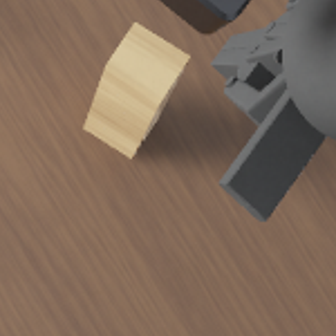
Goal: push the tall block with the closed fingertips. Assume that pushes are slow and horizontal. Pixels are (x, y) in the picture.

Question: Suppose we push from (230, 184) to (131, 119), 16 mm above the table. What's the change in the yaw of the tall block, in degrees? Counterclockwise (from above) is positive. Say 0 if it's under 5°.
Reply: 0
